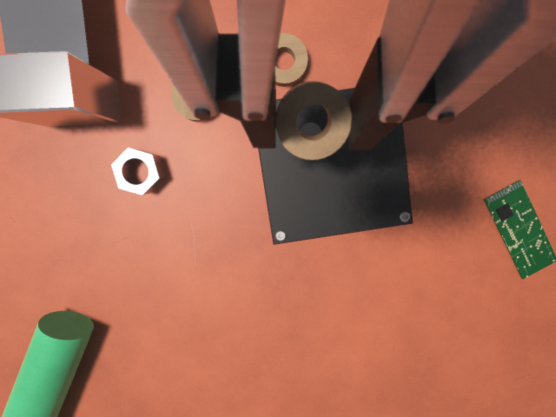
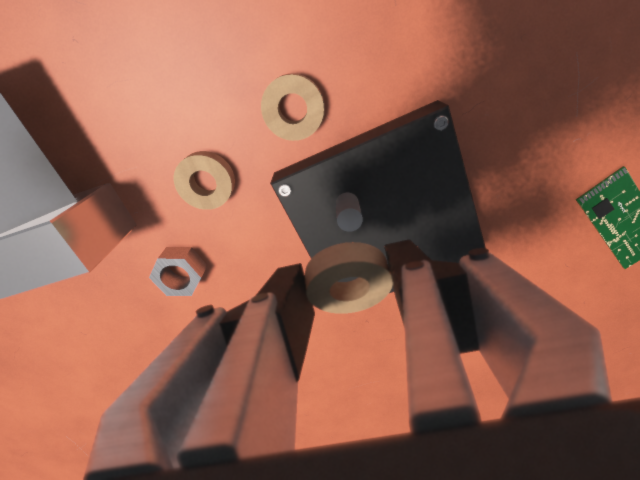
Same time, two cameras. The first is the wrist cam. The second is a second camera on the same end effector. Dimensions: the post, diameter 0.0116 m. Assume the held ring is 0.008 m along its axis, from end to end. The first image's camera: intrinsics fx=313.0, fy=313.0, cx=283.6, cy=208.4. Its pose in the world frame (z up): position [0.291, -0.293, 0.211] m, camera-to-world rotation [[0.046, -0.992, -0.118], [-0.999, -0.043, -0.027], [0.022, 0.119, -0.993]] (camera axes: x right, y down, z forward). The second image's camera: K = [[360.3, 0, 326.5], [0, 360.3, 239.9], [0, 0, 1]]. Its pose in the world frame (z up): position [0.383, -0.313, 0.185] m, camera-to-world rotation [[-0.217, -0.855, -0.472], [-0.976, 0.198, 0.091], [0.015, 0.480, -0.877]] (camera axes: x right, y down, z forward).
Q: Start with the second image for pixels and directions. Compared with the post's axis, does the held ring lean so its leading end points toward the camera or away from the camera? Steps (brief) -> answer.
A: If it were straight, the held ring would be seen about 34° from end-on
It's seen about 52° from end-on
Its back end leans 52 - 34 = 18° away from the camera, so its leading end points toward the camera
So: Toward
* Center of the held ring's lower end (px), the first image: [311, 119]
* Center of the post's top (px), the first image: [310, 133]
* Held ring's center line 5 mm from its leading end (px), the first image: [312, 121]
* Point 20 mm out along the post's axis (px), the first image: [315, 128]
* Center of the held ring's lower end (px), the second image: [346, 270]
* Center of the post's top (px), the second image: [349, 220]
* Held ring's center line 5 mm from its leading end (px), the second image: [348, 281]
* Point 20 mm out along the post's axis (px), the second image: [353, 241]
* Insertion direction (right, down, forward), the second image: [-0.02, -0.48, 0.88]
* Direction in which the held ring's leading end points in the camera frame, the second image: [-0.11, -0.72, 0.69]
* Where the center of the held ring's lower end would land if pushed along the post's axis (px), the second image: [340, 220]
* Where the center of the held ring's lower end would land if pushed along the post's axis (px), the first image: [303, 131]
